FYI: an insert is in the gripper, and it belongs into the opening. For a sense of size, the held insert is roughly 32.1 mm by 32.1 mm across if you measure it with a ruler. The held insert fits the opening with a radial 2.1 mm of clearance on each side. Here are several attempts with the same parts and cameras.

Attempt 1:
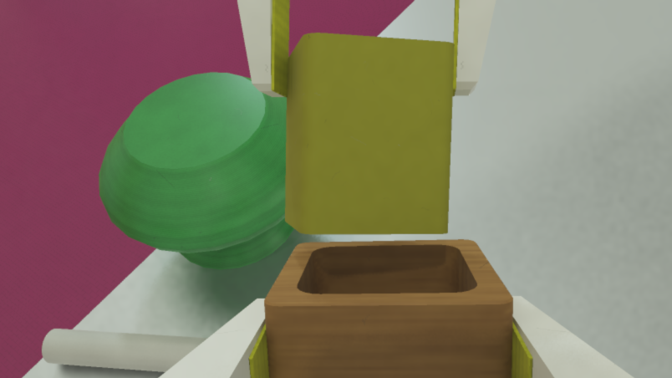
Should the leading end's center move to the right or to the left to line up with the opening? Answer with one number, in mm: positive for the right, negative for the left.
5.5
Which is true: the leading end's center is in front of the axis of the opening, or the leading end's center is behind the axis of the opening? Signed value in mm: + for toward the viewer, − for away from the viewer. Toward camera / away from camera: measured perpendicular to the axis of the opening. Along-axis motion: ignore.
-5.6
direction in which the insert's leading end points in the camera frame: [-0.02, 1.00, 0.08]
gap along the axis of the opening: 8.1 mm

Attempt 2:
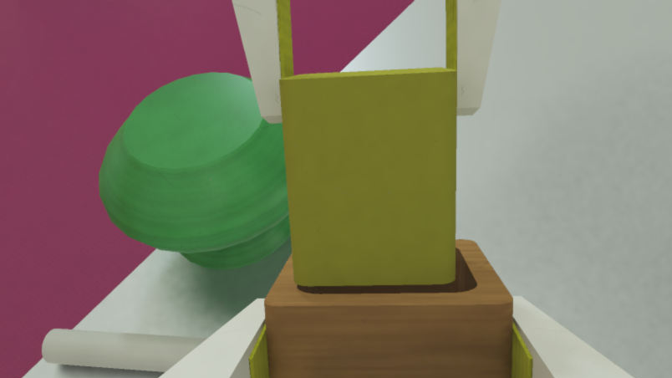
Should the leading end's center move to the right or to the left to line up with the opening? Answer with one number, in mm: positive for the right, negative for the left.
2.4
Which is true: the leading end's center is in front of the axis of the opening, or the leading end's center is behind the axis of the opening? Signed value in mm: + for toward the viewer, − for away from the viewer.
1.8
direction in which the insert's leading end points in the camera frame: [0.05, 0.96, 0.27]
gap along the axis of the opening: 2.8 mm
